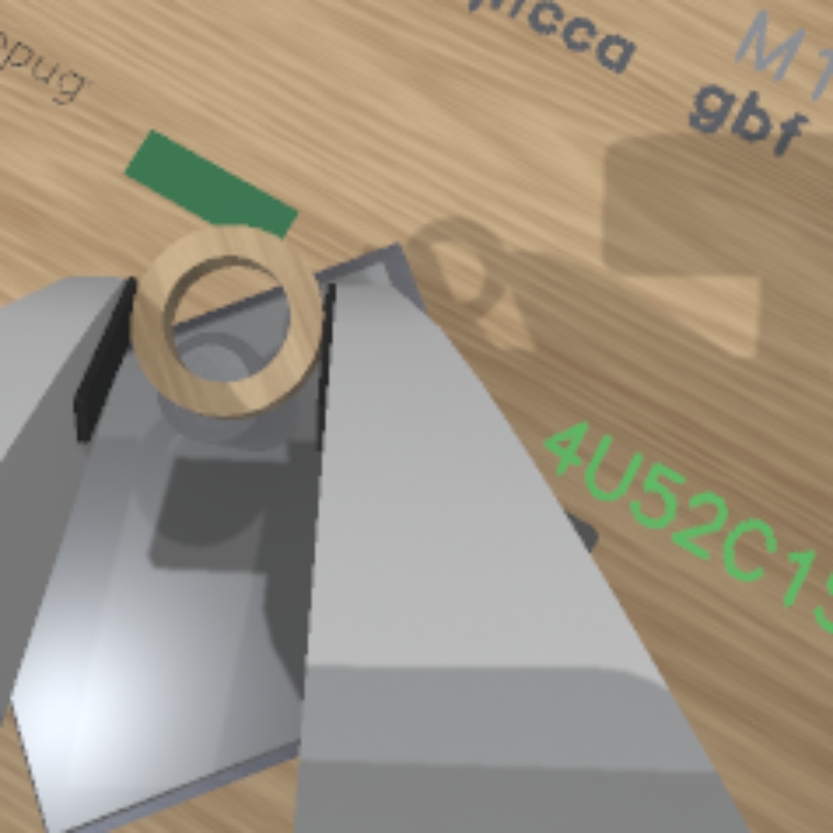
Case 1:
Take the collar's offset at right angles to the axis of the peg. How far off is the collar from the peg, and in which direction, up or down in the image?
6.2 mm up

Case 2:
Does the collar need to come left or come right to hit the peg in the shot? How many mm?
Left, 4.4 mm

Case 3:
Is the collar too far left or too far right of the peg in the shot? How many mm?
Right, 4.4 mm
